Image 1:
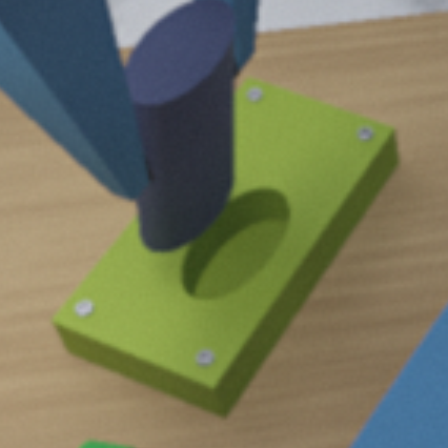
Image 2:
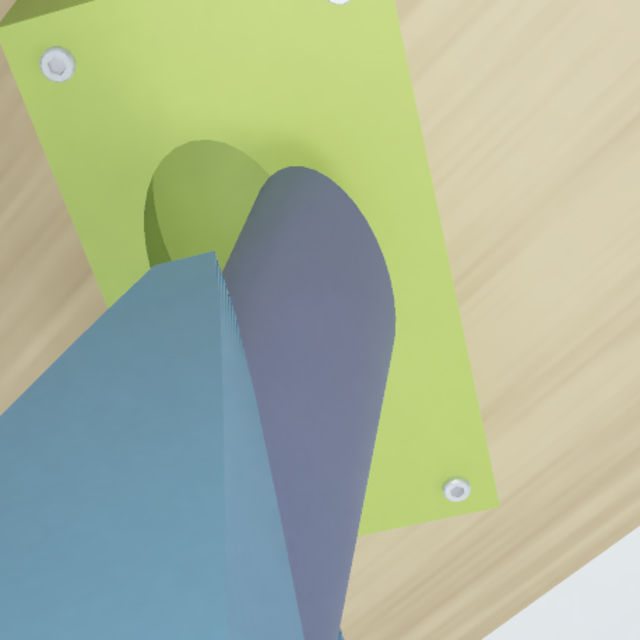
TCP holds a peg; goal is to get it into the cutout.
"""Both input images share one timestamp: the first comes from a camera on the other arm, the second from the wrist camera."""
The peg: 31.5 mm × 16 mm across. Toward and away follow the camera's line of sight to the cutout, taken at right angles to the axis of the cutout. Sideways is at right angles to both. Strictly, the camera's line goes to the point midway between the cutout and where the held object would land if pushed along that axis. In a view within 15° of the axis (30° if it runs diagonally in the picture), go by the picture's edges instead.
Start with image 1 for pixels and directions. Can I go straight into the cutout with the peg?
No. Swing the peg's tail end 9° to the left and 9° further from the camera, pivoting on its tip. Move the peg 7.6 mm to the right and 8.4 mm nearer to the camera. Then push it straight in.
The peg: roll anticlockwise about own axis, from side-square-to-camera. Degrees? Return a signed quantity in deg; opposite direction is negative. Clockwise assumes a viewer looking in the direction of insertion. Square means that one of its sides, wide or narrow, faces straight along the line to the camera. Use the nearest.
-35
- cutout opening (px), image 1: (236, 242)
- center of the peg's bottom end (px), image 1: (188, 201)
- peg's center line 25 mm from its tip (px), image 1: (185, 140)
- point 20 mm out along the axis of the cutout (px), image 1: (219, 189)
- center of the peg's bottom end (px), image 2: (323, 286)
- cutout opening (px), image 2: (232, 269)
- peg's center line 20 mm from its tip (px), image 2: (292, 389)
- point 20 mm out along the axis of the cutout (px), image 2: (228, 355)
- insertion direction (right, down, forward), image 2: [0.00, -0.52, 0.85]
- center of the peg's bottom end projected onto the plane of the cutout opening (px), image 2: (319, 249)
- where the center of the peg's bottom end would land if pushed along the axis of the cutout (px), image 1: (196, 226)
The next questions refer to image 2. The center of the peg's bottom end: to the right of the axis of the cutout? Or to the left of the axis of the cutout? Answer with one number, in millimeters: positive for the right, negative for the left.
11.0
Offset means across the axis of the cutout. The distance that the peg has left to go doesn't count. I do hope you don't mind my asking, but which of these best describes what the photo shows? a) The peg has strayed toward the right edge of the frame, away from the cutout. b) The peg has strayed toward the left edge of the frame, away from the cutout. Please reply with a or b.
a
